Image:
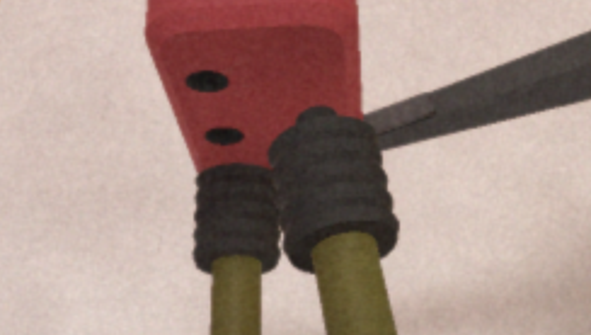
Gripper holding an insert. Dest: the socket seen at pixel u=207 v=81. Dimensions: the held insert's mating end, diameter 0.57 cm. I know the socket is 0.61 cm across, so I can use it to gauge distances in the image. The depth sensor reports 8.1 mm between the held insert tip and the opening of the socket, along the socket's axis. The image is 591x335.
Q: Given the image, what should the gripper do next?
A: Swing the insert's tail end 8° left and 7° away from the camera, pivoting on its leading end. Shift the insert 14.7 mm left and 4.6 mm away from the camera. Then guide it straight in.
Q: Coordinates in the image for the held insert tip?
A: (316, 117)
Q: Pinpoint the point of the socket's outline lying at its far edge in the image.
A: (208, 92)
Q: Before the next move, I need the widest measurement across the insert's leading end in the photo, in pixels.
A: 43 px
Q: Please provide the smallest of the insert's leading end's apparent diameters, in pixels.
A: 24 px
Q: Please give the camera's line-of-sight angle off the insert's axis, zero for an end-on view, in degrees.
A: 56°
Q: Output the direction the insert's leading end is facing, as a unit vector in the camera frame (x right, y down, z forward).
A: [-0.18, -0.76, 0.62]
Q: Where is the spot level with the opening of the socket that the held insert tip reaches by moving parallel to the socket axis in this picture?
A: (314, 64)
